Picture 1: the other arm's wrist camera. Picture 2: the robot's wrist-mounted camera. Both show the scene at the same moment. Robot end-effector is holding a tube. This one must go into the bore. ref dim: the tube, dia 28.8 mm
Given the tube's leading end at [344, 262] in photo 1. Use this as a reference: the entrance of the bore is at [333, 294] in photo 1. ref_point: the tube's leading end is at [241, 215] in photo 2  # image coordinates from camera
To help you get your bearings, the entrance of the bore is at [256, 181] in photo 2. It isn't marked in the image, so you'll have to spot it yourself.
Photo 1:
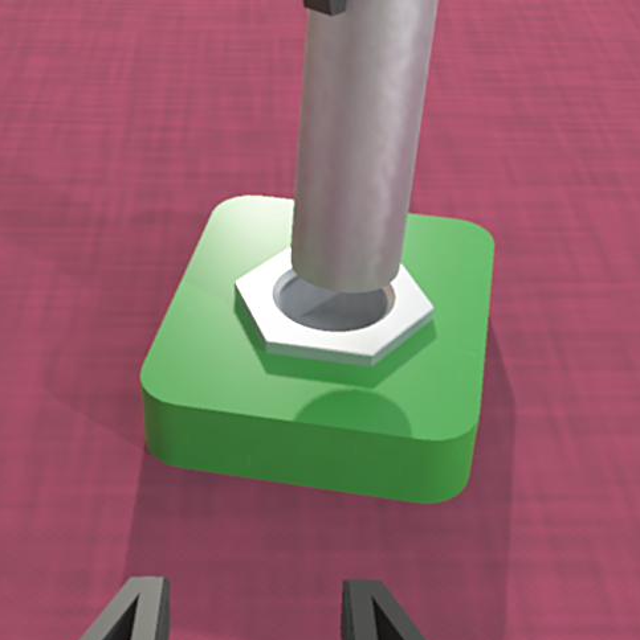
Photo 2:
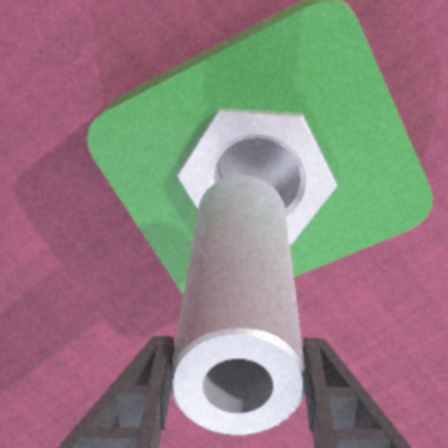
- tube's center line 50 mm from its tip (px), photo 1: [364, 79]
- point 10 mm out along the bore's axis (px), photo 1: [335, 263]
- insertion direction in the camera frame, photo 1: [-0.02, 0.77, 0.63]
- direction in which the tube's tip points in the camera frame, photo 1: [-0.06, 0.81, 0.59]
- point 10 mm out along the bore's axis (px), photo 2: [254, 193]
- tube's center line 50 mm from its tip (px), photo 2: [239, 302]
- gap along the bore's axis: 15 mm
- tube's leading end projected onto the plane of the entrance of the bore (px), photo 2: [244, 196]
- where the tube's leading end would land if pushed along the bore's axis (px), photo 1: [341, 309]

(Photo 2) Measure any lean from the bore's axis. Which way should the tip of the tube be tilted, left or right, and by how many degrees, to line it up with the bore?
Right, 4 degrees

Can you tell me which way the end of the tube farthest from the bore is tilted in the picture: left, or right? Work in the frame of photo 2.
Right

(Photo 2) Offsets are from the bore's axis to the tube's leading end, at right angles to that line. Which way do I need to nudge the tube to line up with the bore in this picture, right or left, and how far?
Right, 3 mm

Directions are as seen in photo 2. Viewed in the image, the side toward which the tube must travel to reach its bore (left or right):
Right

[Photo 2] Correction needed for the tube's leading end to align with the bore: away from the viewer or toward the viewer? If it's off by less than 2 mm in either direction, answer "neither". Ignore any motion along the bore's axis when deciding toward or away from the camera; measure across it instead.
toward

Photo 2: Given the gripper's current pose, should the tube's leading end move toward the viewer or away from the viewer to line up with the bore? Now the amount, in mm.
toward, 6 mm
